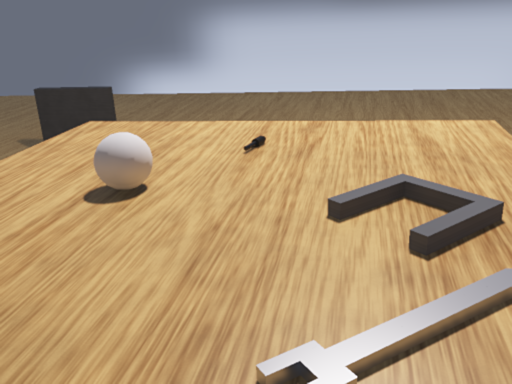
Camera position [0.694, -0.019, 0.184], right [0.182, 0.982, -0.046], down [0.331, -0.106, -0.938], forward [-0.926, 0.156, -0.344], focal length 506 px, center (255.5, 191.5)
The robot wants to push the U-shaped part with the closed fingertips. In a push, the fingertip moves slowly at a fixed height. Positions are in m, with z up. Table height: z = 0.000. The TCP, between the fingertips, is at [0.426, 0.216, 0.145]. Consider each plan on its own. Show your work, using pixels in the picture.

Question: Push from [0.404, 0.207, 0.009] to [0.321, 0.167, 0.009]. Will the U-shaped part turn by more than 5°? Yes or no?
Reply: Center of mass: [420, 205]
Path: [502, 254] to [399, 217]
Looking along the push, its line passes 0.036 m left of the center of mass.
Pushing on the left turns it clockwise.
Answer: Yes

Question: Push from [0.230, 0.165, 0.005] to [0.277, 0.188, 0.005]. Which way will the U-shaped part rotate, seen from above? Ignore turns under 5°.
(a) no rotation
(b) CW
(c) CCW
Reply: Center of mass: [420, 205]
Path: [358, 187] to [398, 201]
Looking along the push, its line passes 0.001 m left of the center of mass.
That leaves almost no lever to turn it.
Answer: a

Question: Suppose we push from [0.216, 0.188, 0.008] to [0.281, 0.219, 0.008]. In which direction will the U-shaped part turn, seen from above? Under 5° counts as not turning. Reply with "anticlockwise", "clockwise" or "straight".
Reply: Center of mass: [420, 205]
Path: [374, 178] to [431, 195]
Looking along the push, its line passes 0.028 m left of the center of mass.
Pushing on the left turns it clockwise.
Answer: clockwise

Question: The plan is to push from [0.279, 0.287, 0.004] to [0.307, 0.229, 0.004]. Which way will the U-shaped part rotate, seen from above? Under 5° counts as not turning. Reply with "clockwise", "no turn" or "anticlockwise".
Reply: Center of mass: [420, 205]
Path: [495, 191] to [455, 208]
Looking along the push, its line passes 0.019 m left of the center of mass.
Pushing on the left turns it clockwise.
Answer: clockwise

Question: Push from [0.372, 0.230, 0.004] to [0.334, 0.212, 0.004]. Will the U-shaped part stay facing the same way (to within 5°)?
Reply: Center of mass: [420, 205]
Path: [502, 237] to [454, 221]
Looking along the push, its line passes 0.002 m left of the center of mass.
That leaves almost no lever to turn it.
Answer: Yes.
